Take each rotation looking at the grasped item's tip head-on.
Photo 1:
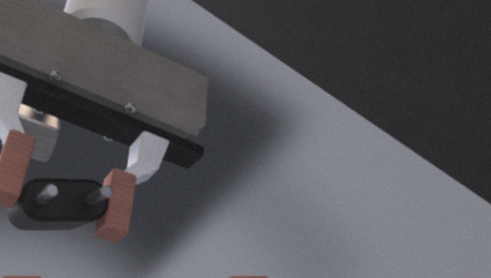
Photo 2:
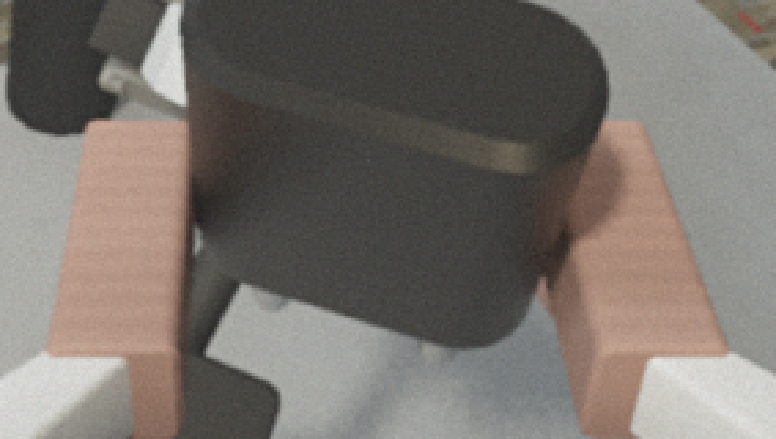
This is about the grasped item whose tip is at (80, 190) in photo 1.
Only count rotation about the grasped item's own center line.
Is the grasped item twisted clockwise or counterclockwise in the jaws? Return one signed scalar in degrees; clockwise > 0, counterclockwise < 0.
-18
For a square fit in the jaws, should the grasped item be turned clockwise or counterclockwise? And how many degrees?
clockwise, 18°
